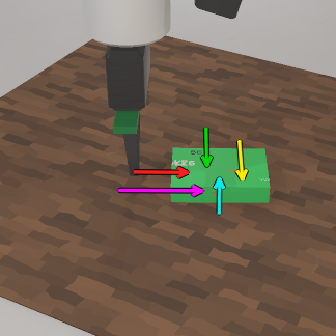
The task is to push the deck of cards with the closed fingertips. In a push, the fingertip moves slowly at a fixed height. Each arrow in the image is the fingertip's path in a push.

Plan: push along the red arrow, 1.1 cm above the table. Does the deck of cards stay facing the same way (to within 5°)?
Yes.
